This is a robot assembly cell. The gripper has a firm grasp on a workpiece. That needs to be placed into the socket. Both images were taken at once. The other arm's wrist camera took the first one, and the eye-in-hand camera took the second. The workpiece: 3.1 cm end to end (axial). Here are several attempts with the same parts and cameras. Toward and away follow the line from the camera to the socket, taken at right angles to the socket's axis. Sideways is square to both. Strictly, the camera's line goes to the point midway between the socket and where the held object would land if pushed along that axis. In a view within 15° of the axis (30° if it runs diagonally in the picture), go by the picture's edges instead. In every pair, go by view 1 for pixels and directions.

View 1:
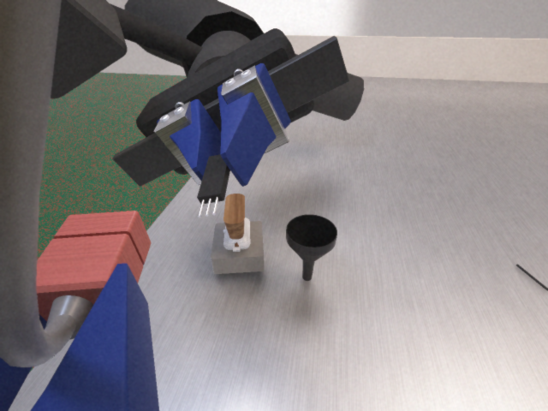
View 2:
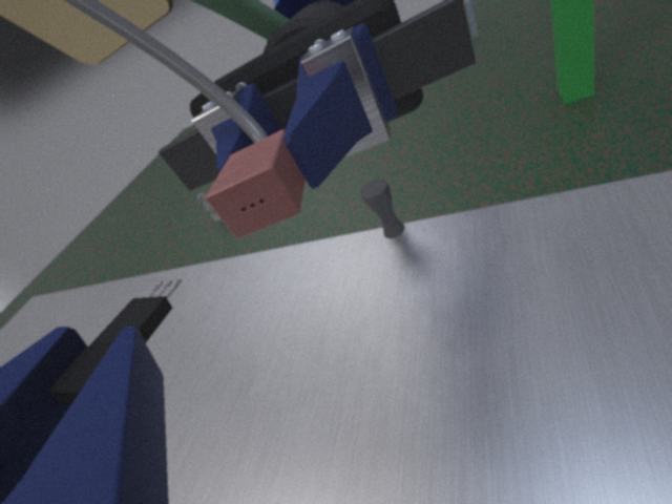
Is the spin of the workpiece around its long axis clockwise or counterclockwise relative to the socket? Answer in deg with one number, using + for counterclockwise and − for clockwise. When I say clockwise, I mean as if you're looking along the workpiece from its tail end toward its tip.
-13.0
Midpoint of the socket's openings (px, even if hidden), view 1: (112, 229)

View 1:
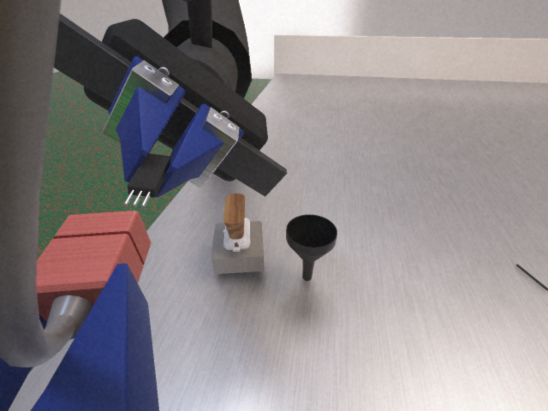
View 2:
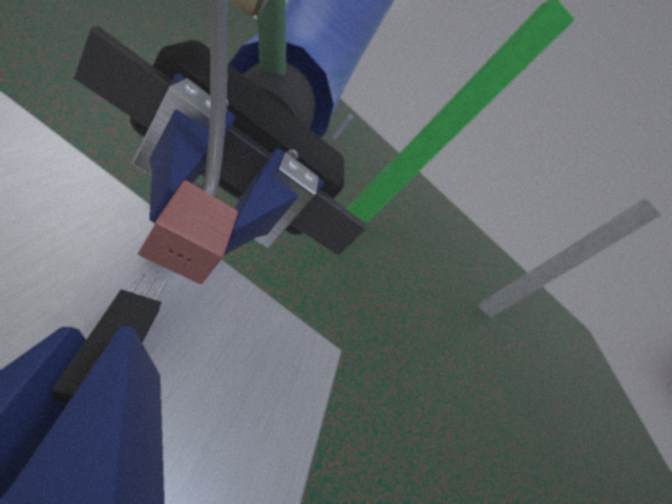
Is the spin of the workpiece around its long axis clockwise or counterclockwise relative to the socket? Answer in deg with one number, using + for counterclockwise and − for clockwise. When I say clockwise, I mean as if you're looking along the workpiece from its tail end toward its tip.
+11.6
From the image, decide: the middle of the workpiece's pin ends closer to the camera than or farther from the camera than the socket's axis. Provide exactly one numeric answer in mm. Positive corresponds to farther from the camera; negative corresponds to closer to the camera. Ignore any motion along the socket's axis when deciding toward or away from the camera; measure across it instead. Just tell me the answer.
-1.8
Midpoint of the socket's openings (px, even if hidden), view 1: (112, 229)

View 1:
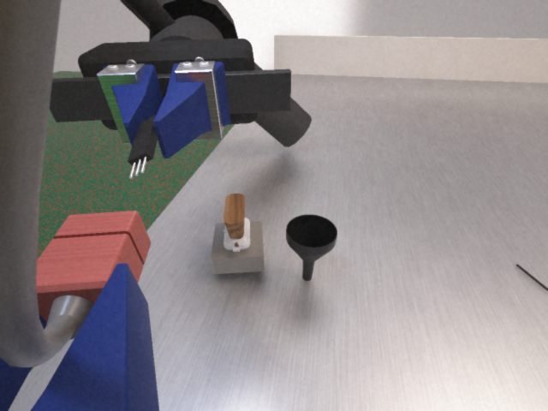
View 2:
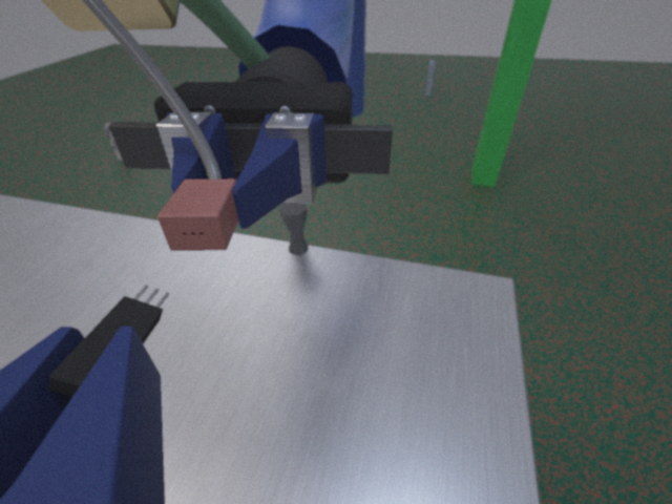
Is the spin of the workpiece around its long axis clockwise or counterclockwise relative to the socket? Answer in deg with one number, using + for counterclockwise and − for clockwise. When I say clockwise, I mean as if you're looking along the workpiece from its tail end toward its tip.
-25.3
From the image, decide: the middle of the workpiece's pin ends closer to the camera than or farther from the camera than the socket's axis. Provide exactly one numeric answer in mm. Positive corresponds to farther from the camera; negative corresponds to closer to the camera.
-1.4
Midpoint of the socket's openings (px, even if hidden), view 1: (112, 229)

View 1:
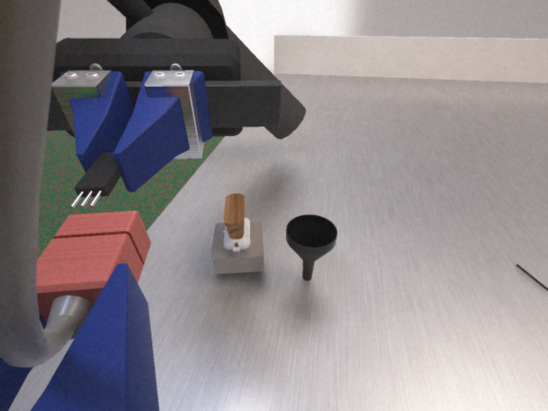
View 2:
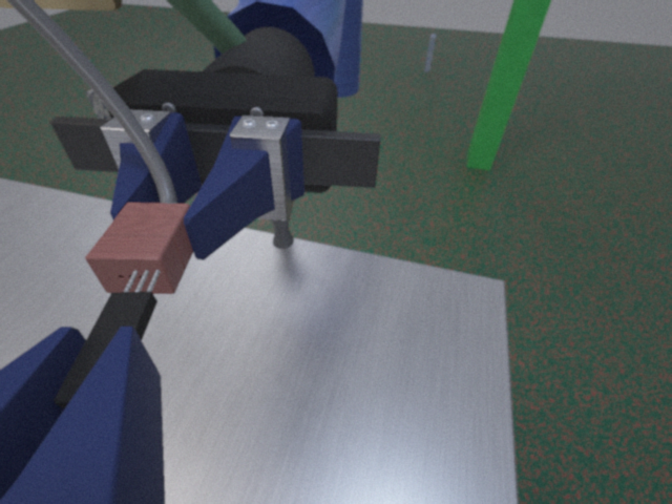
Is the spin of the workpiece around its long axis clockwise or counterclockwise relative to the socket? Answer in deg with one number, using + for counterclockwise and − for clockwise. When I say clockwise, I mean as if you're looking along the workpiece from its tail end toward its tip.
+2.0
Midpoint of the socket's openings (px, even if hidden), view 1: (112, 229)

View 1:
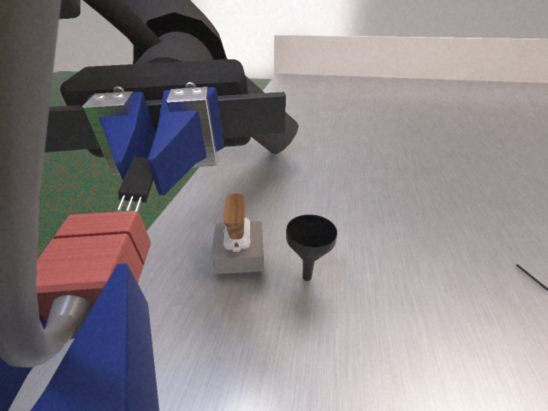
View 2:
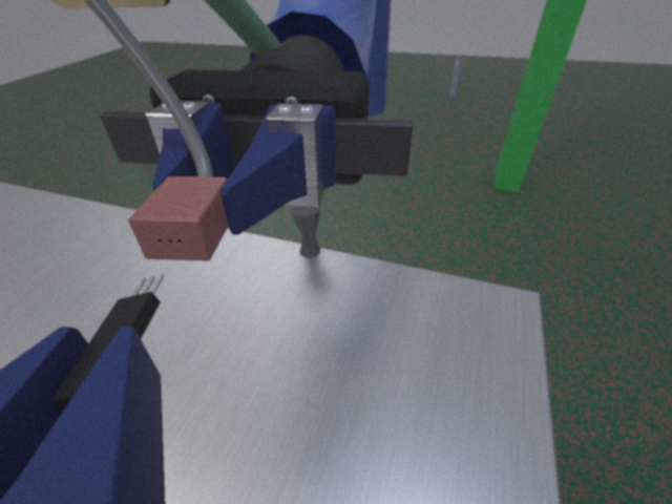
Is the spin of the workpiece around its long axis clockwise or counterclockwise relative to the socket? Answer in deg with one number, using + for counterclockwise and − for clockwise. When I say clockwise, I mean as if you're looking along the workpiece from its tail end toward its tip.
+16.1
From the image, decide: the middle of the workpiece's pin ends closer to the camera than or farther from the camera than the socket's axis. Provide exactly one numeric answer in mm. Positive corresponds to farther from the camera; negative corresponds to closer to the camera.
+2.0
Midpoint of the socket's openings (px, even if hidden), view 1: (112, 229)

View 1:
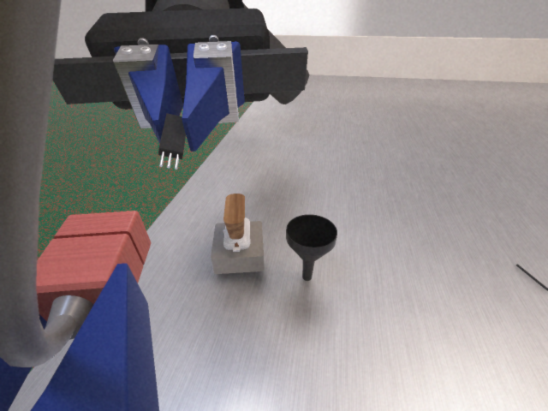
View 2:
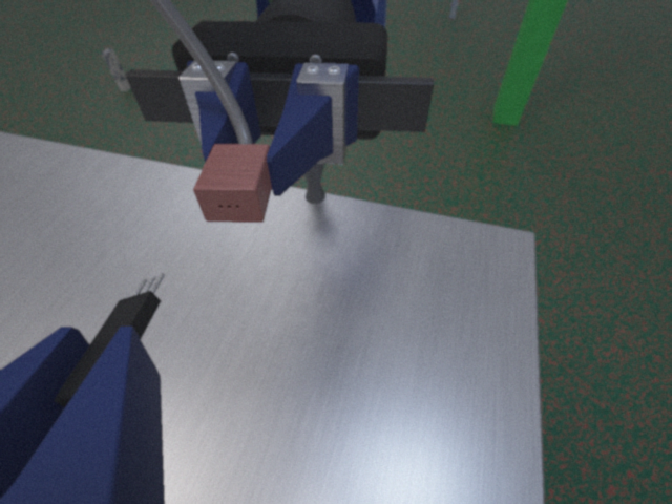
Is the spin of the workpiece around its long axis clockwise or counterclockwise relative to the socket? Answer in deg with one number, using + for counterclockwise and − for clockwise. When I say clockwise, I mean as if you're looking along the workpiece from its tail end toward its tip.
+20.0
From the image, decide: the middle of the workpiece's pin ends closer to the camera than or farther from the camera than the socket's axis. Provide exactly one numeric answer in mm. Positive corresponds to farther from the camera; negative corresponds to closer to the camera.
-7.9
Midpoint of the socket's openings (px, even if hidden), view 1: (112, 229)
